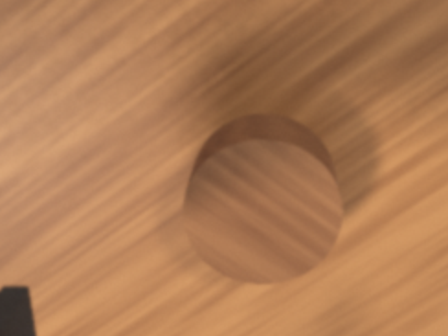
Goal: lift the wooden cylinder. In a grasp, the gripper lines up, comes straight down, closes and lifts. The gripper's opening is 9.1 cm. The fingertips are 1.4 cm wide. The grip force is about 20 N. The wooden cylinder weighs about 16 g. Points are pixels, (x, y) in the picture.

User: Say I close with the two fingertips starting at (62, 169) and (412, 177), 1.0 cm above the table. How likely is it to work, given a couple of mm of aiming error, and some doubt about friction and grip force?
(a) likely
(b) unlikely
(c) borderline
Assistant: a
